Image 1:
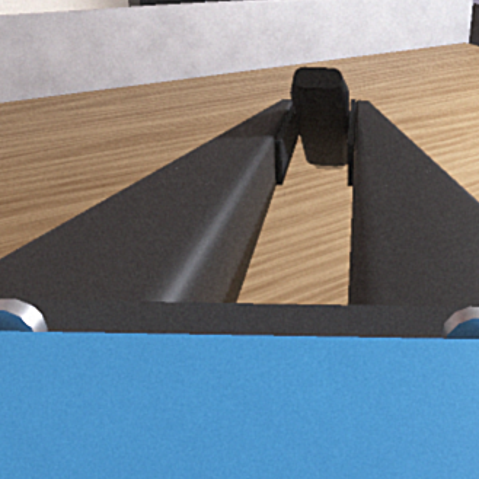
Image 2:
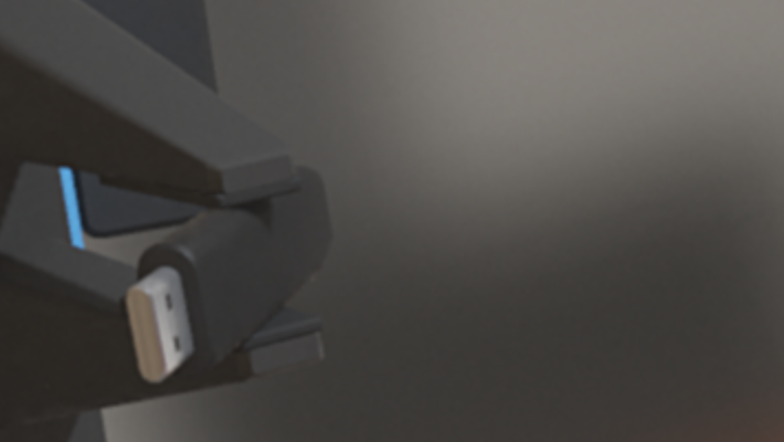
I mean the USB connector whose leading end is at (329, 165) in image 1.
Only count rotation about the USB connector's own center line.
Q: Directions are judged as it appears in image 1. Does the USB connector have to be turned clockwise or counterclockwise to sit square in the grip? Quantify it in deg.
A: counterclockwise, 2°
